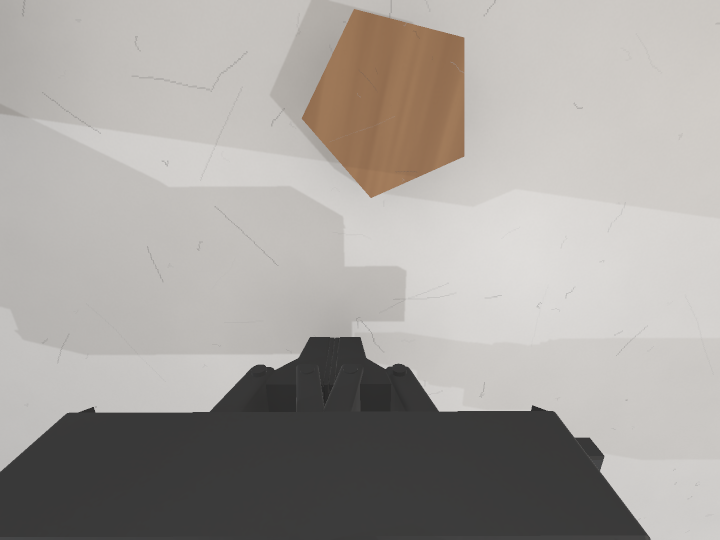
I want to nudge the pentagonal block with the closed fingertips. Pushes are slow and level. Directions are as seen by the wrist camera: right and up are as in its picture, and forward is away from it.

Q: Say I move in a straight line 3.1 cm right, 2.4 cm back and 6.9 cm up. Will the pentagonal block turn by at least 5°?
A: Yes.
